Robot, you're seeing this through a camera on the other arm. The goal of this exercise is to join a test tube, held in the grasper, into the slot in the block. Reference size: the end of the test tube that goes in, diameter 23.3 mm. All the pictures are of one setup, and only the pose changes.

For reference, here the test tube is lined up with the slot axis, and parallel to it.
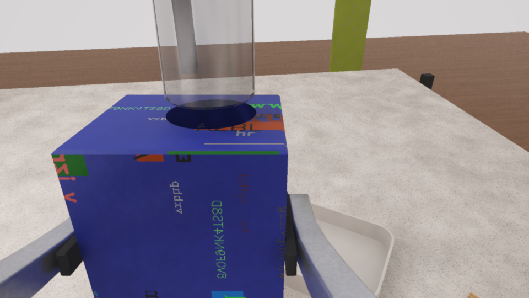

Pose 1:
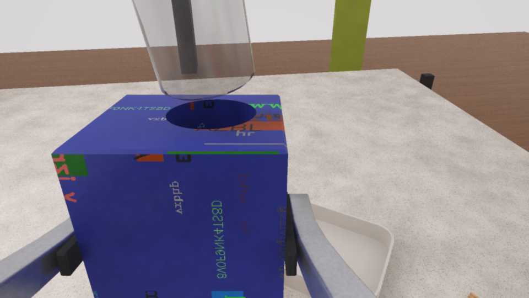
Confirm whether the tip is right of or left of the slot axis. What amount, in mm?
0 mm

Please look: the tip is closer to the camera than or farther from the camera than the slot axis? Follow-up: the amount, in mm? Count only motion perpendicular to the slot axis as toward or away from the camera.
Closer, 4 mm

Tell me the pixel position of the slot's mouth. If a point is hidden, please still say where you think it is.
(211, 112)

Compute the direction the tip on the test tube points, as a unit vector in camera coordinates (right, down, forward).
[0.12, 0.81, 0.57]

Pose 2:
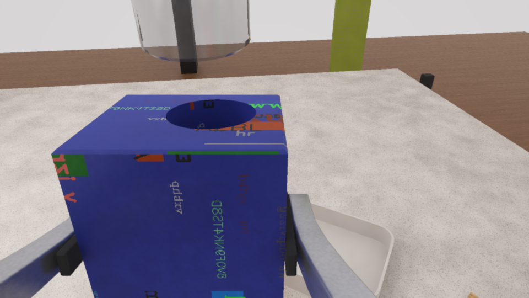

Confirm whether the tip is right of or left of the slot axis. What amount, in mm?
Left, 2 mm

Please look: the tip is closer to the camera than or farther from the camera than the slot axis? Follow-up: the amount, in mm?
Closer, 10 mm

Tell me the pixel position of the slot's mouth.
(211, 112)

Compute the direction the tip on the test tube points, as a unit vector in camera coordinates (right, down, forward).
[0.01, 0.82, 0.57]

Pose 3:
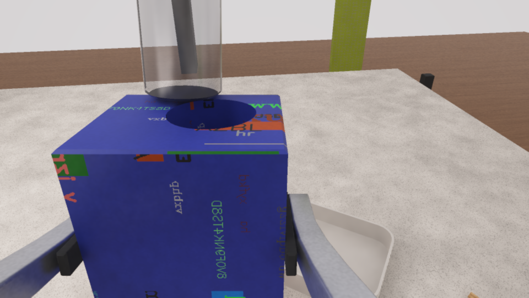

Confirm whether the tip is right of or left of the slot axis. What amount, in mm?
Left, 7 mm

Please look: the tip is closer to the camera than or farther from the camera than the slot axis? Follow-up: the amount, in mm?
Farther, 18 mm

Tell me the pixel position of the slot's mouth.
(211, 112)

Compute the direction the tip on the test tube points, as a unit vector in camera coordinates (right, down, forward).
[-0.04, 0.92, 0.39]

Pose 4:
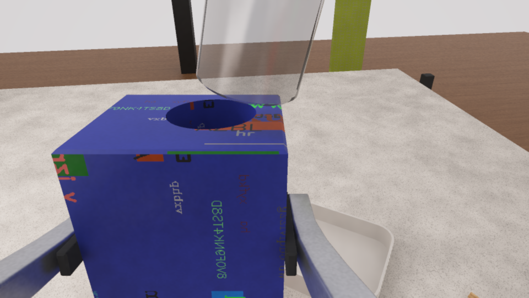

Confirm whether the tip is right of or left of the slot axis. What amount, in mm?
Right, 9 mm

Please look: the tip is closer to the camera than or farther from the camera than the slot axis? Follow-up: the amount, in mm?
Closer, 11 mm

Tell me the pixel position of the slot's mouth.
(211, 112)

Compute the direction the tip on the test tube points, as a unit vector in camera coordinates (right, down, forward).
[-0.21, 0.84, 0.50]

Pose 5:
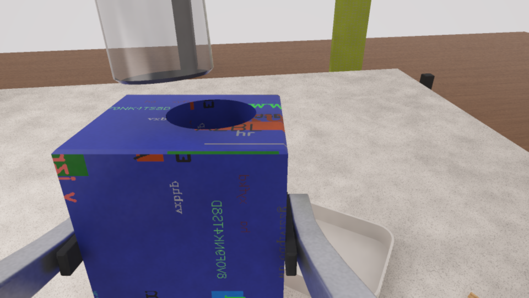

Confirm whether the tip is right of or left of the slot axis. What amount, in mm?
Left, 11 mm

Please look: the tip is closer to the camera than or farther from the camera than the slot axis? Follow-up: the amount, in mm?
Closer, 3 mm

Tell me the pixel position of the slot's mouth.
(211, 112)

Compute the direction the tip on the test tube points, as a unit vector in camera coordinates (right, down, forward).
[0.08, 0.93, 0.36]

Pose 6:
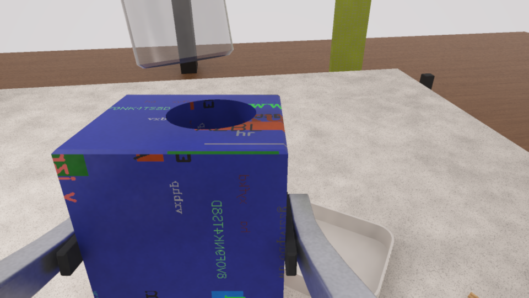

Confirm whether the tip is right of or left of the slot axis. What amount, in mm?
Left, 5 mm

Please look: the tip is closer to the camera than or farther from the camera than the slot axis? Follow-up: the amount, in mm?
Closer, 1 mm

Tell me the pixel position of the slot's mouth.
(211, 112)

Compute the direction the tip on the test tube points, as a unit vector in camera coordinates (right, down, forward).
[0.15, 0.94, 0.30]
